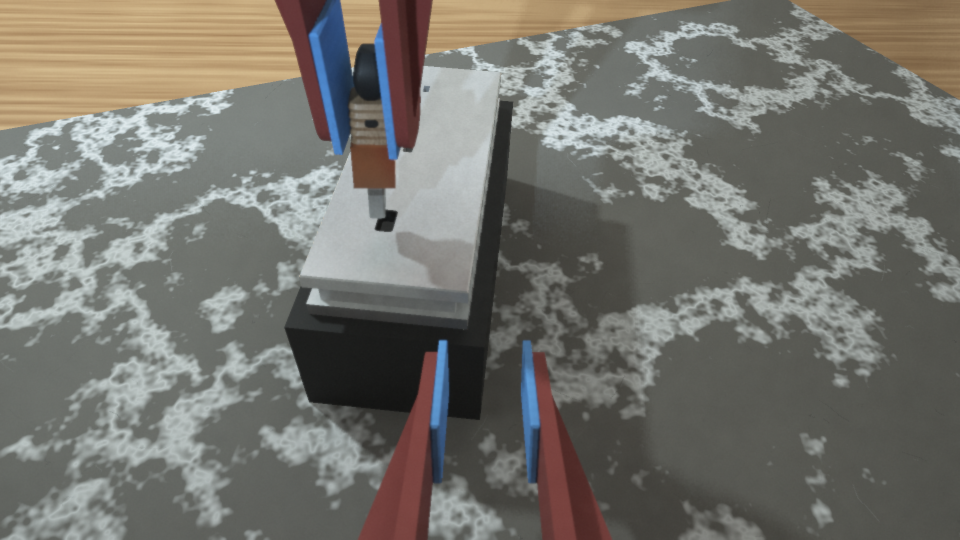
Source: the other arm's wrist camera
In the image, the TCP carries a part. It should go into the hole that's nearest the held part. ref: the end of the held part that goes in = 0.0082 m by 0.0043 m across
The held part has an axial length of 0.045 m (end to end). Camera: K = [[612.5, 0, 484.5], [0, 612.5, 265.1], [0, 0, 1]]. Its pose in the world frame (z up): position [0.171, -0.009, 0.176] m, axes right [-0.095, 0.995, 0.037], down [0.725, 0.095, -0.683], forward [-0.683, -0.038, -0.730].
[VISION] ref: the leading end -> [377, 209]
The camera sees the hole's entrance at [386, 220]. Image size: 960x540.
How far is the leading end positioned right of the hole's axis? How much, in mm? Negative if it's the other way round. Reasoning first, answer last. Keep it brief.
Leading end at [377, 209], hole at [386, 220]
Gap along the axis ≈ 7.5 mm
Pushed straight in, it lands at [380, 229]
Its miss has a component of 7.1 px left
Scale that way ≈ 3.55 px/mm
Offset = 7.1 / 3.55 = 2.0 mm
=> -2.0

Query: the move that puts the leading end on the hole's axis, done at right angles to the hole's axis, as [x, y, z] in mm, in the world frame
[-4.0, 0.9, 0.0]

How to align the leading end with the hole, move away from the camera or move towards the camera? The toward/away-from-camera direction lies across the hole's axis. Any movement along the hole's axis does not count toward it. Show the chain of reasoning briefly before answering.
Leading end at [377, 209], hole at [386, 220]
Gap along the axis ≈ 7.5 mm
Pushed straight in, it lands at [380, 229]
Its miss has a component of 8.5 px towards the camera
Scale that way ≈ 2.4 px/mm
Offset = 8.5 / 2.4 = 3.5 mm
=> Away

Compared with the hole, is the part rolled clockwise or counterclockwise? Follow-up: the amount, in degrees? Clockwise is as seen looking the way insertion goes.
Counterclockwise, 11°

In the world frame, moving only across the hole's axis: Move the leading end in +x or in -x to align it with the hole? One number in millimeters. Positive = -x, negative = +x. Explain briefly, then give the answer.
Move right ≈ 2.0 mm, along [-0.28, 0.96, 0.00]
Move away from the camera ≈ 3.5 mm, along [-0.96, -0.28, 0.00]
x: 2.0 × -0.28 + 3.5 × -0.96 = -3.9 mm
=> +3.9

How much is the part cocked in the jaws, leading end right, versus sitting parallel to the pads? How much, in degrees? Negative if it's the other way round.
-1

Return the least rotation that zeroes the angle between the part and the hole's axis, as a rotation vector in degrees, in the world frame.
[1, 7, 0]

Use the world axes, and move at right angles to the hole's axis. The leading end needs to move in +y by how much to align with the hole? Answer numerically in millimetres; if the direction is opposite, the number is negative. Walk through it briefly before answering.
Move right ≈ 2.0 mm, along [-0.28, 0.96, 0.00]
Move away from the camera ≈ 3.5 mm, along [-0.96, -0.28, 0.00]
y: 2.0 × 0.96 + 3.5 × -0.28 = 0.9 mm
=> +0.9

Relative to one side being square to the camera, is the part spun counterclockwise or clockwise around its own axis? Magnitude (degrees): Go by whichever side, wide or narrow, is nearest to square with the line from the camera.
Clockwise, 4°

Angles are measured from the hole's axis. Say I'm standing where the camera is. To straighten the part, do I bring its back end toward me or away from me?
Toward

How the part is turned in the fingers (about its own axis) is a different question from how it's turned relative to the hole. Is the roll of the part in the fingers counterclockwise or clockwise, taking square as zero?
Counterclockwise

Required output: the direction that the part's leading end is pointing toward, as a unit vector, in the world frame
[0.13, -0.01, -0.99]
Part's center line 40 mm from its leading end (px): [369, 67]
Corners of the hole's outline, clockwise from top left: [381, 210], [397, 211], [391, 231], [375, 229]
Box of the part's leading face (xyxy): [369, 201, 385, 218]
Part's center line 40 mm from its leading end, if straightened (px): [361, 77]
